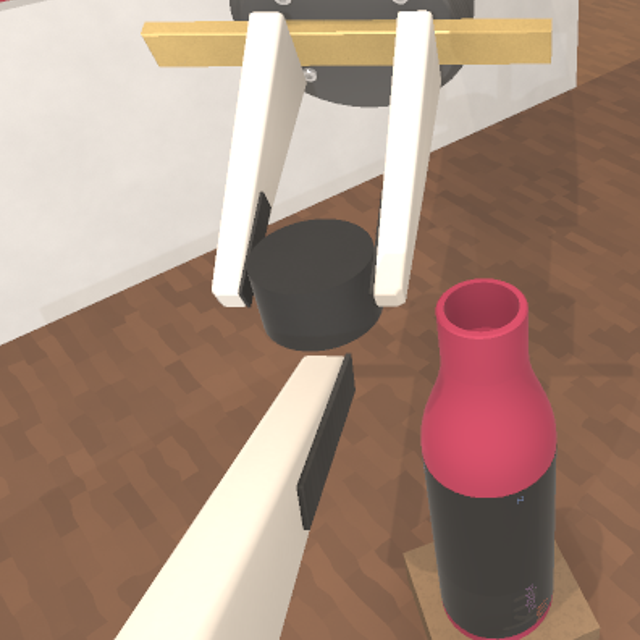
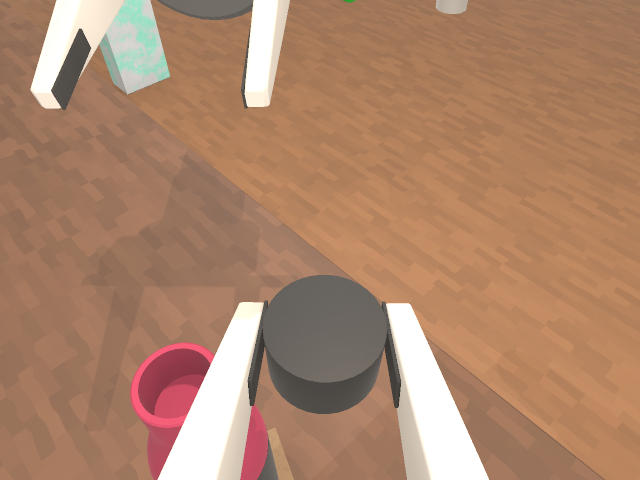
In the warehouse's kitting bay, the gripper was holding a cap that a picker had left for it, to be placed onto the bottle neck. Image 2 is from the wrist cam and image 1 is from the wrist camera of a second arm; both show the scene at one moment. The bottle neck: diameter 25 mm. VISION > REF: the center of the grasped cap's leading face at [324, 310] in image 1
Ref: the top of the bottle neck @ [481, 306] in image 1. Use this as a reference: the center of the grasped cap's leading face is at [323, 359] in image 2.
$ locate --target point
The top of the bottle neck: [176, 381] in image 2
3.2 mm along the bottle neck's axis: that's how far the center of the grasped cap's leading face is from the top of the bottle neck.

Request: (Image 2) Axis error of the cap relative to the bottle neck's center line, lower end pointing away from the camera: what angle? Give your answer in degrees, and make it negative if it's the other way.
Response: 0
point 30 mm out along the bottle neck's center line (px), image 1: [476, 213]
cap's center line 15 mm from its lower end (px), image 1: [313, 265]
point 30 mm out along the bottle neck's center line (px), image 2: [145, 324]
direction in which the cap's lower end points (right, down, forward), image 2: [-0.01, 0.67, 0.74]
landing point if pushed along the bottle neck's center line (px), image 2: [323, 365]
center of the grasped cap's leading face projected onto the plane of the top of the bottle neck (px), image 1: [326, 320]
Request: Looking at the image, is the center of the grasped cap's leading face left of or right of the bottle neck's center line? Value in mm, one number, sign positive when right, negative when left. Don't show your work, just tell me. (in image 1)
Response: -41.3
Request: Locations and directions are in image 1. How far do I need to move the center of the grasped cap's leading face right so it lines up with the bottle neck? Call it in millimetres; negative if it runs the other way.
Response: 41.3
